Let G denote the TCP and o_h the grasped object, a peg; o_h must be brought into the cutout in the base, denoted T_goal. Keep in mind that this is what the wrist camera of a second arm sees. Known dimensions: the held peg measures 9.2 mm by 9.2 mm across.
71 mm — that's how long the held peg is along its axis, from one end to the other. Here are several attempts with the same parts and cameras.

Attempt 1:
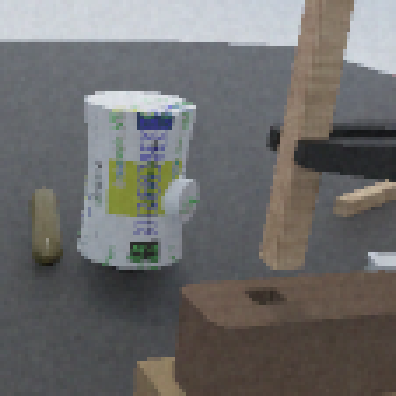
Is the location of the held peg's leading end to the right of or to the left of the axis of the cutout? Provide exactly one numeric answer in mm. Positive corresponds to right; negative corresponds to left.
3
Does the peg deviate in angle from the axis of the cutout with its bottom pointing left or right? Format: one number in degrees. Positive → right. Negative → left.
-3
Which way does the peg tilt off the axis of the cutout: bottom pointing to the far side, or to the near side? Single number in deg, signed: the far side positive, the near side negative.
4
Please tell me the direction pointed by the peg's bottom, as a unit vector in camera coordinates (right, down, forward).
[-0.13, 0.84, 0.53]
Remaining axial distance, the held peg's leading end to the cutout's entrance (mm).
10 mm

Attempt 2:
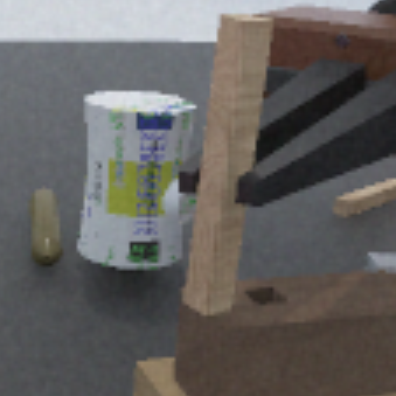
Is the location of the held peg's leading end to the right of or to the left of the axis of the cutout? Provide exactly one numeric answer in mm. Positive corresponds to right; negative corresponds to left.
-14
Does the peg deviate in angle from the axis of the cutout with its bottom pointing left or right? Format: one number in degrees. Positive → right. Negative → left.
-1
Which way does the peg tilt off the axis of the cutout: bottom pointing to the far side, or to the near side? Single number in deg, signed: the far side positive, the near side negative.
3
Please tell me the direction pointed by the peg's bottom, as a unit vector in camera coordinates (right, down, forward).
[-0.11, 0.86, 0.50]
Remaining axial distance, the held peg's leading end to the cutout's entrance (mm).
3 mm

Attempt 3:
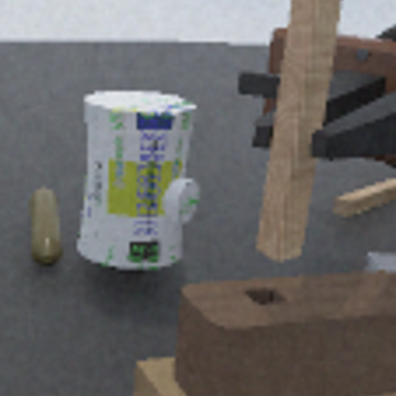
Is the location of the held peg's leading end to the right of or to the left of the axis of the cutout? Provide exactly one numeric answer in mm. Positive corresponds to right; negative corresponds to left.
2
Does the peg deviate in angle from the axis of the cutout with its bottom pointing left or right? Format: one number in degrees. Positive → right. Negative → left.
-1
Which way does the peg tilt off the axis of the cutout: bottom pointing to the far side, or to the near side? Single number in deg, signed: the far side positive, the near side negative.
5
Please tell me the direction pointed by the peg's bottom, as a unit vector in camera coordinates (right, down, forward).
[-0.10, 0.84, 0.54]
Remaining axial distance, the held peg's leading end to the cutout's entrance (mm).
12 mm

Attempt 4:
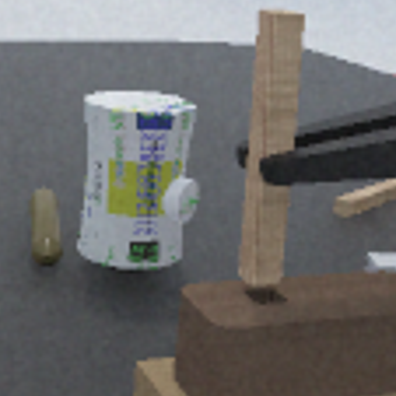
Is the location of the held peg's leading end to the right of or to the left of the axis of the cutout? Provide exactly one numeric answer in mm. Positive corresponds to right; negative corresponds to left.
-2
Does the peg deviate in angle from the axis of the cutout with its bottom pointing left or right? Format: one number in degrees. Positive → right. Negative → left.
2
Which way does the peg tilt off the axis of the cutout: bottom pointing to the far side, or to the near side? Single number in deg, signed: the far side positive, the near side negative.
1
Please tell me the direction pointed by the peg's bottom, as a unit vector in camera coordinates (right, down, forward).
[-0.05, 0.88, 0.47]
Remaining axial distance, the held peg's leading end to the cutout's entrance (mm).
3 mm

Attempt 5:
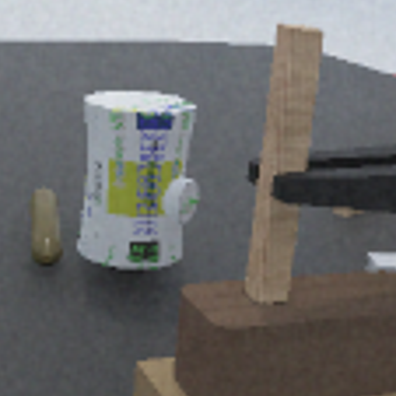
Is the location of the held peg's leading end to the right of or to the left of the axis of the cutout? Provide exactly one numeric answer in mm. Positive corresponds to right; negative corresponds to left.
0
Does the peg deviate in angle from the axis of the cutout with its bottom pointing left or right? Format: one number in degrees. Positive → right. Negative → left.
0
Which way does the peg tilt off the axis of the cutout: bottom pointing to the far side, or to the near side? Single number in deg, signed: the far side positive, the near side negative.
0
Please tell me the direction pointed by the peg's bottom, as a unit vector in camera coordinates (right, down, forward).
[-0.09, 0.88, 0.46]
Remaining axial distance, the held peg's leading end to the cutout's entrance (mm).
0 mm

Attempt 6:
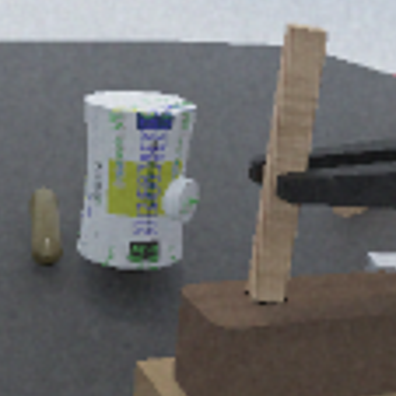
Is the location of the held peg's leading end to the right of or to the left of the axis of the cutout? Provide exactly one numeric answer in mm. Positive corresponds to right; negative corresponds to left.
0
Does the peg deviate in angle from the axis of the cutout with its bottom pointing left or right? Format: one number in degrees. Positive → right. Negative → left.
-1
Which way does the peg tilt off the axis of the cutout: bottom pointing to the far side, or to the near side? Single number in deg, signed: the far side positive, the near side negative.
1
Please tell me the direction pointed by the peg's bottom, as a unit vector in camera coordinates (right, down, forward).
[-0.11, 0.88, 0.47]
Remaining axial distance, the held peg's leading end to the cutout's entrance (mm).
0 mm

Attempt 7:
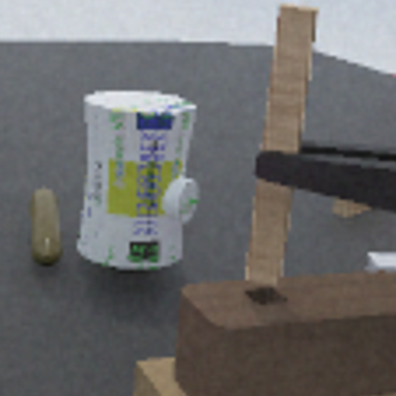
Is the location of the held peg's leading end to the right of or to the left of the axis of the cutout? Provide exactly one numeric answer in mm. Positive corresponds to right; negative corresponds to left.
-1
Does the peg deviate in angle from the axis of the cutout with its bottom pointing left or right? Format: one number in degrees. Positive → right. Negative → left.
0
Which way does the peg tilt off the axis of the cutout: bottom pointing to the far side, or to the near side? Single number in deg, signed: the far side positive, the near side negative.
1
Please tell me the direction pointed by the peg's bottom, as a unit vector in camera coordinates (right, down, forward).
[-0.09, 0.88, 0.47]
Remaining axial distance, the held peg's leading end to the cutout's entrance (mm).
5 mm

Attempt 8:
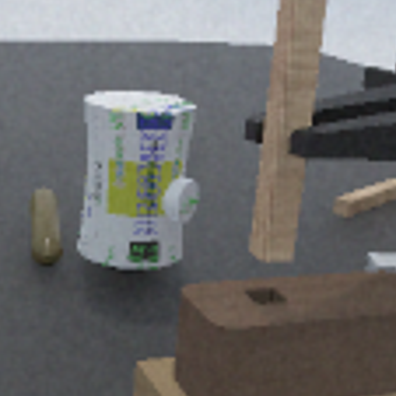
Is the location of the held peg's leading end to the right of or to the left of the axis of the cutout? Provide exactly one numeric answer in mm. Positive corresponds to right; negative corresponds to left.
0
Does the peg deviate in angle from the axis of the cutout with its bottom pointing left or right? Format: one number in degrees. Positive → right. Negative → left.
0
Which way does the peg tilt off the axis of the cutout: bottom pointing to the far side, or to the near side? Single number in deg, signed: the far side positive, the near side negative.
0
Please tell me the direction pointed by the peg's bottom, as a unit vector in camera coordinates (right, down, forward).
[-0.09, 0.89, 0.46]
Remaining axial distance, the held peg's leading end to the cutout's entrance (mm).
12 mm
